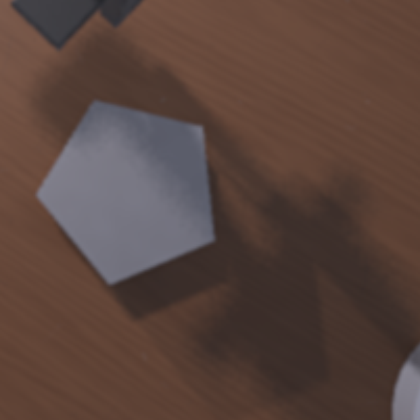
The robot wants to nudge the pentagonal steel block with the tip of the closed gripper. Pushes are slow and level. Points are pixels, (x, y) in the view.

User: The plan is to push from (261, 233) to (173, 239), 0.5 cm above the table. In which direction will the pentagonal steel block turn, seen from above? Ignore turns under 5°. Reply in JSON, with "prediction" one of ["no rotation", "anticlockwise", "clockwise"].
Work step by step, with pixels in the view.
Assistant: In the view, it goes mostly left.
The center of mass is at (127, 186).
The push's line passes below the center of mass.
Pushing left, below the center of mass, turns it clockwise.
Answer: {"prediction": "clockwise"}
